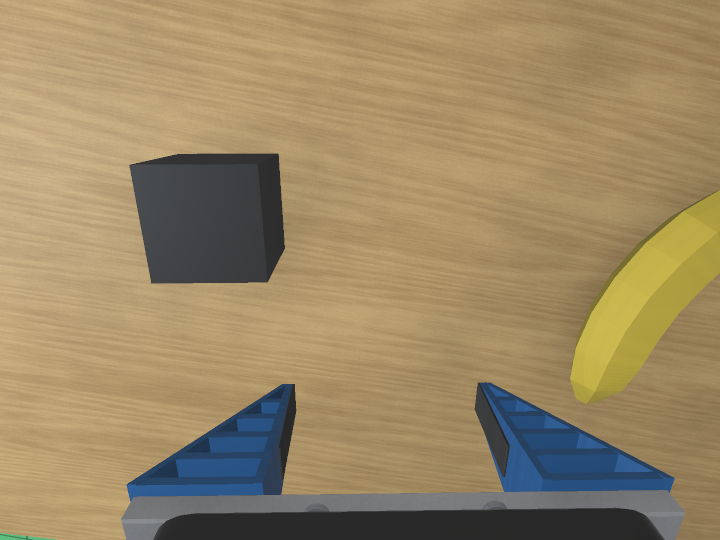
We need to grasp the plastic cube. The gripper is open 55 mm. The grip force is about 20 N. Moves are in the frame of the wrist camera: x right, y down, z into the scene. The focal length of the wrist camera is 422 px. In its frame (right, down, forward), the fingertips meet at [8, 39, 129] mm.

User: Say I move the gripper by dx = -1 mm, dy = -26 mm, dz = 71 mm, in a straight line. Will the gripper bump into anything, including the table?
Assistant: Yes

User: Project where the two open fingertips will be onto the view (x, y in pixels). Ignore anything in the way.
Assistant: [315, 297] and [432, 296]

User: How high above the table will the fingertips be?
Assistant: -9 mm
